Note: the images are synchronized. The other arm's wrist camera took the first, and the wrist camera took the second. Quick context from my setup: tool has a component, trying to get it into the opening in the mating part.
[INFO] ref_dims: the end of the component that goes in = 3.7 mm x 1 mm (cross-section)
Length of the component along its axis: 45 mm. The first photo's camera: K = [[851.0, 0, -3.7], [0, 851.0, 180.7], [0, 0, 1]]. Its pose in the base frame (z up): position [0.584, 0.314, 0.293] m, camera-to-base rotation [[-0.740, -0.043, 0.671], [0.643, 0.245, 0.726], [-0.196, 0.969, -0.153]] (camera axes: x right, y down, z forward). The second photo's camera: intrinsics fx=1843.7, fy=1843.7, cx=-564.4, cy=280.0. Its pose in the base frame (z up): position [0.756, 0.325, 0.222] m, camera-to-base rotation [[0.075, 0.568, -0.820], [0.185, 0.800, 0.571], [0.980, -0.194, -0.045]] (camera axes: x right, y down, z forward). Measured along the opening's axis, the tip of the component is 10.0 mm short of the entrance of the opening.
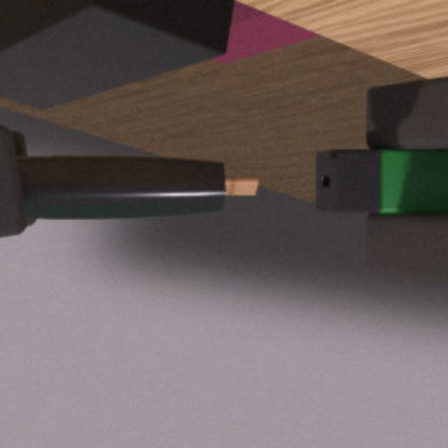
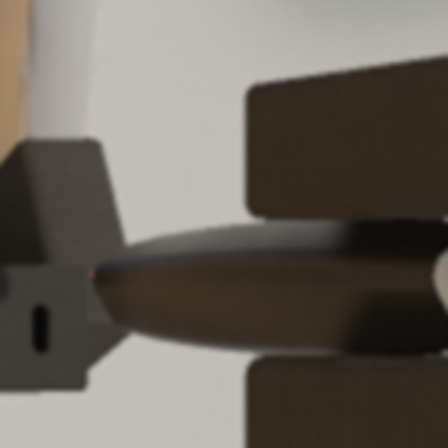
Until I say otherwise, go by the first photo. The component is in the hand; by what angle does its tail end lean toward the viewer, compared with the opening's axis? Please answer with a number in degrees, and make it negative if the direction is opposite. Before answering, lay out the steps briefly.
If it were straight, the component would be seen about 80° from end-on
It's seen about 80° from end-on
Its tail end leans 80 - 80 = 0°
Answer: 0
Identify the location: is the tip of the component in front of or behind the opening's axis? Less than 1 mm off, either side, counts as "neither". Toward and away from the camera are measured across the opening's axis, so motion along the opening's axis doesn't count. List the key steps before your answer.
The first photo: tip at (256, 186), opening at (325, 181)
The second photo: tip at (105, 288), opening at (41, 328)
Let g be the gap along the axis, d the offset away from the first photo's camera, and s the offset downward in the first photo
s ≈ 0.8 mm
In the first photo it looks 8.9 mm out along the axis: 0.97 g + 0.24 d = 8.9
In the second photo it looks -3.6 mm across the axis (down is positive): 1.0 d - 0.06 s = -3.6
Solving: g = 10.1 mm, d = -3.6 mm
Answer: in front
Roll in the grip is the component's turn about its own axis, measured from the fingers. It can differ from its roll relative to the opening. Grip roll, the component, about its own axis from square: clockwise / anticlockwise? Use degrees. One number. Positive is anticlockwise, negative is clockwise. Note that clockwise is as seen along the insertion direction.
32
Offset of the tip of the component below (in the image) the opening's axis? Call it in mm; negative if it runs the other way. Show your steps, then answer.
Tip at (256, 186), opening at (325, 181)
Gap along the axis ≈ 10.0 mm
Pushed straight in, it lands at (332, 186)
Its miss has a component of 5.8 px toward the bottom of the picture
Scale that way ≈ 7.26 px/mm
Offset = 5.8 / 7.26 = 0.8 mm
Answer: 0.8
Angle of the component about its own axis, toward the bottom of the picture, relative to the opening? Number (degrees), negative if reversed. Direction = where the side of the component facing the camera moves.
-31
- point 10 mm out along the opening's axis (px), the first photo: (252, 181)
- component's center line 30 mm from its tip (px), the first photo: (38, 187)
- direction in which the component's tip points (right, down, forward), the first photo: [0.99, -0.01, -0.13]
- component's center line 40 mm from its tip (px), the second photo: (431, 287)
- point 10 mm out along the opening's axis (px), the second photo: (96, 331)
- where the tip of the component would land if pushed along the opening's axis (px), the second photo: (49, 288)
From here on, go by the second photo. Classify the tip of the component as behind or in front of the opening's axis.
behind
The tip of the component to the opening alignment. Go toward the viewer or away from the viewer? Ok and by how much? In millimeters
toward, 0.7 mm
